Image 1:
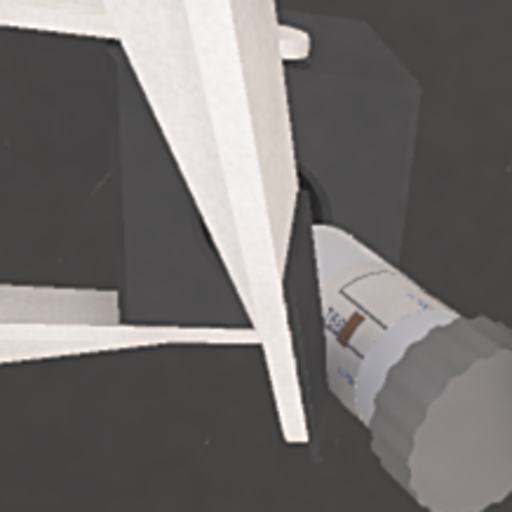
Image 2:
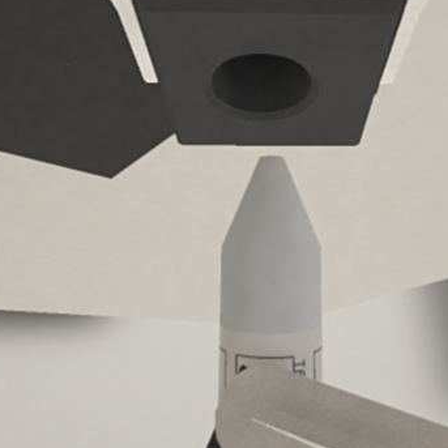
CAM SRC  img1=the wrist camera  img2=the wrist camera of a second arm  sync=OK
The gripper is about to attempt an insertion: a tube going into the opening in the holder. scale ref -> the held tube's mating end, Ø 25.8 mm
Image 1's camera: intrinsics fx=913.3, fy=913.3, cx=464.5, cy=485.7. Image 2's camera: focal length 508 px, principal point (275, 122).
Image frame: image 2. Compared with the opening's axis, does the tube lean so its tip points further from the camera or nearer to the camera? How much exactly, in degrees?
Nearer, 22°
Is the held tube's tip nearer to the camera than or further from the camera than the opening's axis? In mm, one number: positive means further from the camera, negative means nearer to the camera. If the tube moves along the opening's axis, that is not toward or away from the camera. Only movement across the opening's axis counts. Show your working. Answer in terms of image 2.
Image 2: tip at (271, 157), opening at (261, 90)
Image 1: tip at (262, 244), opening at (262, 221)
Let g be the gap along the axis, d the offset away from image 2's camera, and s the offset to the right in image 2
s ≈ 3.1 mm
In image 2 it looks 17.6 mm out along the axis: 0.81 g + 0.58 d - 0.01 s = 17.6
In image 1 it looks -1.1 mm across the axis (right is positive): 0.97 d + 0.24 s = -1.1
Solving: g = 23.1 mm, d = -1.9 mm
So: -1.9
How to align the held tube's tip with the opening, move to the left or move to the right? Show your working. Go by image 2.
Tip at (271, 157), opening at (261, 90)
Gap along the axis ≈ 23.1 mm
Pushed straight in, it lands at (271, 86)
Its miss has a component of 10.5 px to the right
Scale that way ≈ 3.42 px/mm
Offset = 10.5 / 3.42 = 3.1 mm
So: Left
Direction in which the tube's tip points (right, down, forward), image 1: [-0.58, -0.54, 0.61]
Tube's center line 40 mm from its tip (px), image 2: (270, 314)
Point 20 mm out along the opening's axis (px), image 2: (260, 150)
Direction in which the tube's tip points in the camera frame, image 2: [0.00, -0.98, 0.18]
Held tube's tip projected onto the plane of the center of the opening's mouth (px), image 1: (255, 208)
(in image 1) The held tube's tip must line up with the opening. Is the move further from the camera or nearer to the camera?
Further
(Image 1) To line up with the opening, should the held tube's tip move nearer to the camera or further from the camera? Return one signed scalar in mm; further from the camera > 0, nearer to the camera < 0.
3.4
